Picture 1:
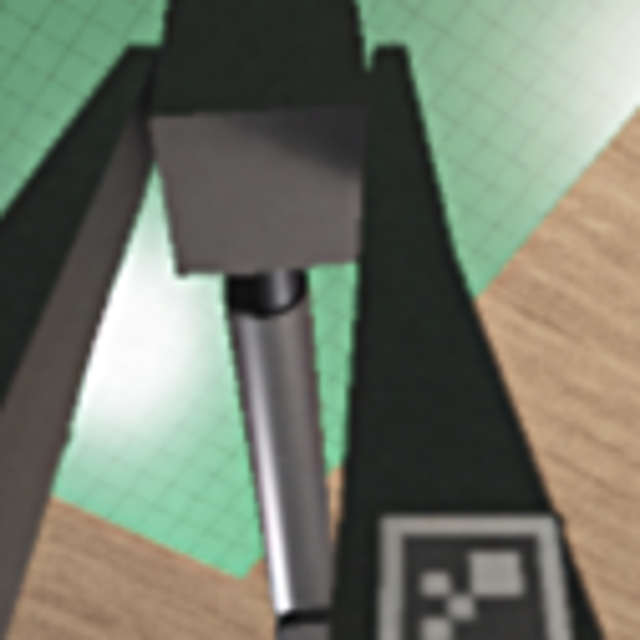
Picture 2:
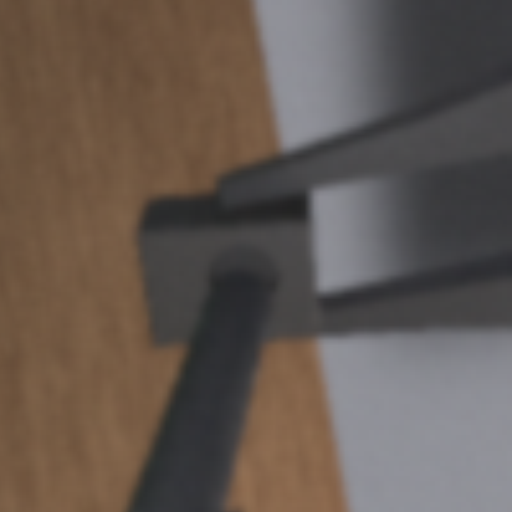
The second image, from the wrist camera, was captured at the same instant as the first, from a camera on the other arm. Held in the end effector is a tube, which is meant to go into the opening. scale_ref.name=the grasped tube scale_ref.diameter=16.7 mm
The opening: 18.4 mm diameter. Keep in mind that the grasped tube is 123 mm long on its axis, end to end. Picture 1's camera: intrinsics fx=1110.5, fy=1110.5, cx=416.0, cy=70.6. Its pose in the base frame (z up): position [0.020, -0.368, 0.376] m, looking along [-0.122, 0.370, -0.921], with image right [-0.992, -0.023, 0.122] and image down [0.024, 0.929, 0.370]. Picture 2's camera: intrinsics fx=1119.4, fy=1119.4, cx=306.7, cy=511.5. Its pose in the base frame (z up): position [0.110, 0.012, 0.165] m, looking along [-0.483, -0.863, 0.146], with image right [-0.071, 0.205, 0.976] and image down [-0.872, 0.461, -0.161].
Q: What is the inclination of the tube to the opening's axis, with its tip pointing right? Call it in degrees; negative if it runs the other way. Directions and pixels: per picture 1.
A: -1
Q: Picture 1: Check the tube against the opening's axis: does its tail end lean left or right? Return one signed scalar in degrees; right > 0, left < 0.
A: 1
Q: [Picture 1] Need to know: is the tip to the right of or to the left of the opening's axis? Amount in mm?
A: 1.1 mm left
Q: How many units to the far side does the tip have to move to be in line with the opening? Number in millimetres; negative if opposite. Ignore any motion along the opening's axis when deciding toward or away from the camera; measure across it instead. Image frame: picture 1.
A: 0.1
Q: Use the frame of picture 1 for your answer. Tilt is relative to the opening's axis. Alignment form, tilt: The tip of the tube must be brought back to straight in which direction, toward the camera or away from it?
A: The tip must be brought back 4° away from the camera.
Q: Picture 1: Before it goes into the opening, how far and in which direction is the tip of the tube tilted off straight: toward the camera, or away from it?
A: 4° toward the camera
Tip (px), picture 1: (265, 283)
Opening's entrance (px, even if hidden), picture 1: (263, 199)
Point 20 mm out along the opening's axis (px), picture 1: (271, 282)
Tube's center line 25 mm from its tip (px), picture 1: (276, 367)
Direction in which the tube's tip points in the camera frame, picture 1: [0.00, -0.79, -0.62]
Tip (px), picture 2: (240, 301)
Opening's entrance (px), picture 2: (243, 278)
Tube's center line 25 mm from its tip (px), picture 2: (227, 343)
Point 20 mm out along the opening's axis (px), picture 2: (240, 305)
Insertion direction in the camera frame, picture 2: [-0.01, -0.52, 0.85]
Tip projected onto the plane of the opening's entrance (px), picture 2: (243, 274)
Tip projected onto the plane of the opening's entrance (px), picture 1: (257, 200)
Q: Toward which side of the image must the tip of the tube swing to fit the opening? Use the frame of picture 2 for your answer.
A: Left
